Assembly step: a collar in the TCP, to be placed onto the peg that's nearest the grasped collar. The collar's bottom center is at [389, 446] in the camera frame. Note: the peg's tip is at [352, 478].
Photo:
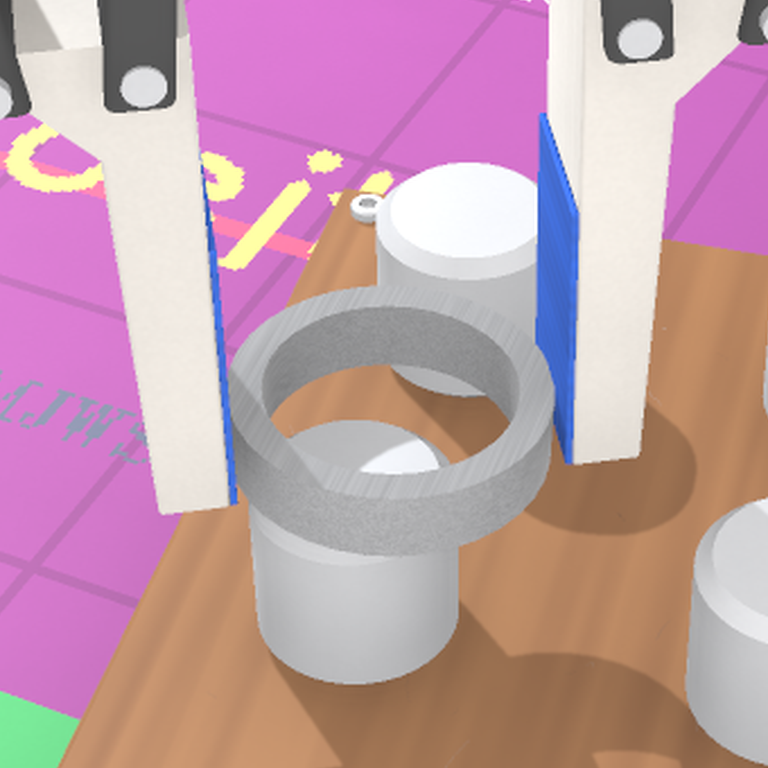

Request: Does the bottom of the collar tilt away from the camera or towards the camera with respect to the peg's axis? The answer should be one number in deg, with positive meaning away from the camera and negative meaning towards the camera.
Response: -1
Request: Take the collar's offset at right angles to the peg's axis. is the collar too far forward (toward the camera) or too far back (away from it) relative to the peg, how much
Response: too far back, 4.3 mm
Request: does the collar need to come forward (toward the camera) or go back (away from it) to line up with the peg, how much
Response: forward, 4.3 mm
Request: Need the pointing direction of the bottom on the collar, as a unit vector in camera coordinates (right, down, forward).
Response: [-0.06, 0.77, 0.64]
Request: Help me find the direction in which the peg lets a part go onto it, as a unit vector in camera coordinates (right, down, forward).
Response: [-0.02, 0.76, 0.65]
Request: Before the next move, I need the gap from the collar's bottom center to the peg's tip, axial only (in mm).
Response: 1.0 mm
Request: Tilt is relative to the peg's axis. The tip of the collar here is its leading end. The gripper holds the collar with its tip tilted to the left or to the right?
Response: The tip is tilted to the left.
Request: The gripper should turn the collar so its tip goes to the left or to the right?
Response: So the tip goes to the right.
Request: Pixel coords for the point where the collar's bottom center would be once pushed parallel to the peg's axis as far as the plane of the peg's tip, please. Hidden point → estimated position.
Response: [390, 452]
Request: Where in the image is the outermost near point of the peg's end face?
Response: [354, 540]
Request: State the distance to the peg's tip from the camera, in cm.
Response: 31.4 cm
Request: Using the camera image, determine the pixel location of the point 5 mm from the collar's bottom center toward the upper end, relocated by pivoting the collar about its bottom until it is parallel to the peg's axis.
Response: [388, 414]
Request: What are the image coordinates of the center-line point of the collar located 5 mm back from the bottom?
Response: [390, 414]
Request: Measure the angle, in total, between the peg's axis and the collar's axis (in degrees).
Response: 3°
